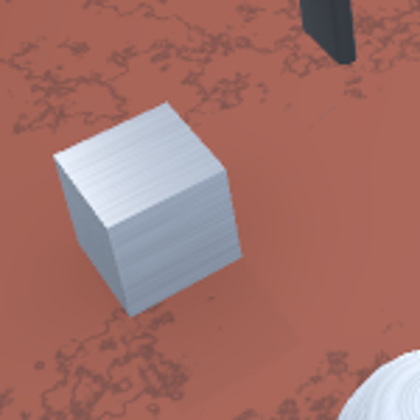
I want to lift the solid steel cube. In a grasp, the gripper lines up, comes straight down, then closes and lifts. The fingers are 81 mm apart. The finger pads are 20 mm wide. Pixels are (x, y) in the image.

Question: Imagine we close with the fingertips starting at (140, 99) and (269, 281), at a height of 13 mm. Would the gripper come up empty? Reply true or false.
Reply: false
